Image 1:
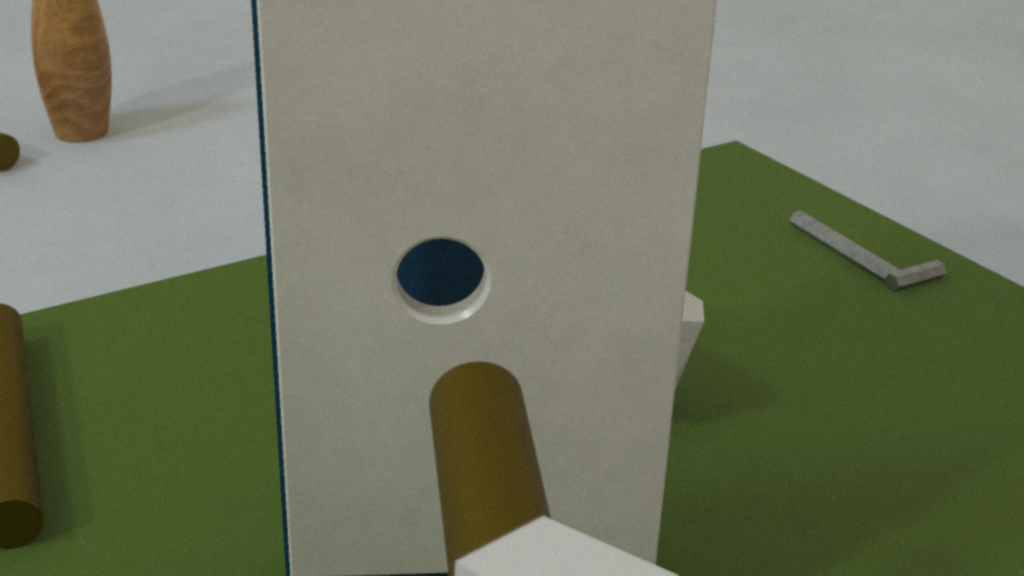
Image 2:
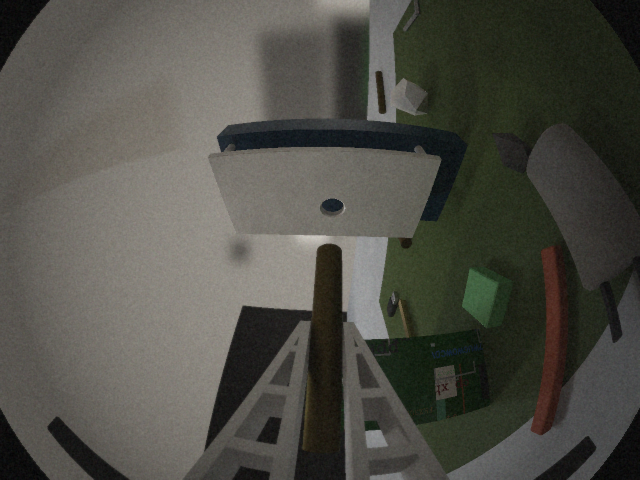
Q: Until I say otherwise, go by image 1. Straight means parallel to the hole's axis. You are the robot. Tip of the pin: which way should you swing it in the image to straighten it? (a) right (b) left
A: a
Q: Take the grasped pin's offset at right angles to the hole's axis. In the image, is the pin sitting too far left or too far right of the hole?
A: Right
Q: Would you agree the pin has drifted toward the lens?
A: Yes
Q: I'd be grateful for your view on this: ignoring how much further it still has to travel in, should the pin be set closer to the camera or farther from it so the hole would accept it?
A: farther
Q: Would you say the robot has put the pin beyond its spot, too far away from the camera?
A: No
